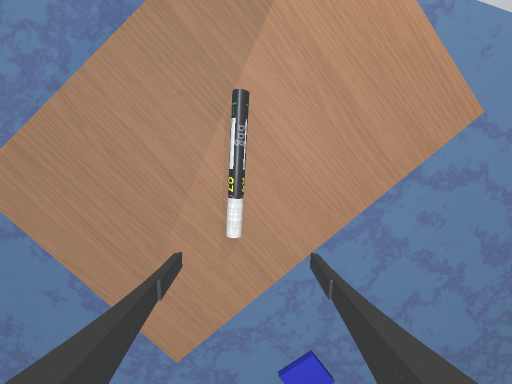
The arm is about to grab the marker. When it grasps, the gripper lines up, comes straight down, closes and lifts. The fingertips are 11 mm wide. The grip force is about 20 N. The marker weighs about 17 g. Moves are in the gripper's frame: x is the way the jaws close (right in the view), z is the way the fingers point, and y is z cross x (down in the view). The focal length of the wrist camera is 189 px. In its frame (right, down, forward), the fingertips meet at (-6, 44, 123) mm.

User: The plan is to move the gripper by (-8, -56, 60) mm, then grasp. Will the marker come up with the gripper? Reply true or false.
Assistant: false

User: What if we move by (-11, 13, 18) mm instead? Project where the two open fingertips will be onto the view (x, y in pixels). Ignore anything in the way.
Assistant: (175, 263) and (286, 263)

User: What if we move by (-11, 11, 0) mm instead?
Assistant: (165, 275) and (292, 275)

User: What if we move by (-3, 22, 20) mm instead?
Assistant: (187, 272) and (296, 272)

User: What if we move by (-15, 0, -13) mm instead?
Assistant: (148, 271) and (292, 271)
